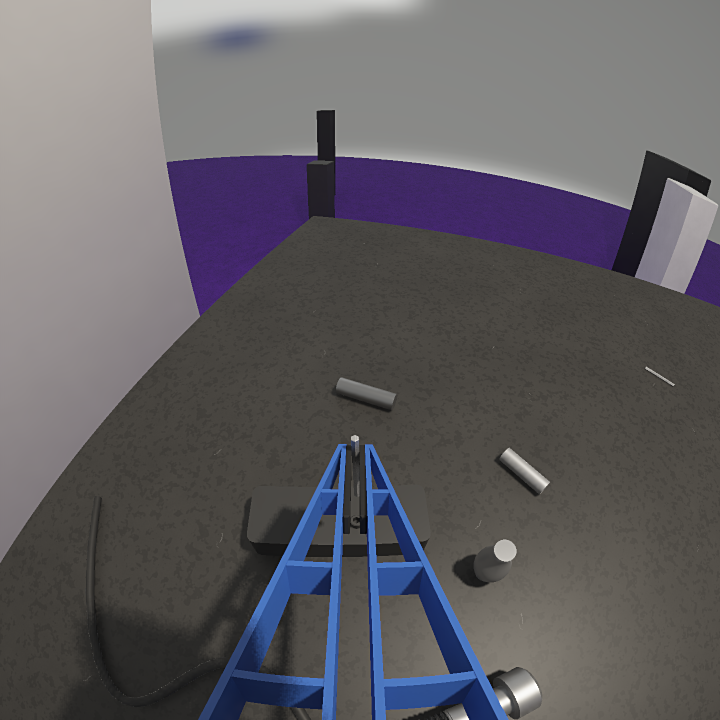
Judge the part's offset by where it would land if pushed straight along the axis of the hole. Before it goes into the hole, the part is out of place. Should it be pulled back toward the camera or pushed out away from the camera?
Pushed out

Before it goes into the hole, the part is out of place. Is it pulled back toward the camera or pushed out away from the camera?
Pulled back

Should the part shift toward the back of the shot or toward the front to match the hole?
Toward the back

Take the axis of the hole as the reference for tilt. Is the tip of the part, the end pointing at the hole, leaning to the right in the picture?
Yes

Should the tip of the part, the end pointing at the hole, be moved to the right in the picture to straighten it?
No

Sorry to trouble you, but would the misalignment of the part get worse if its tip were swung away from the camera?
No
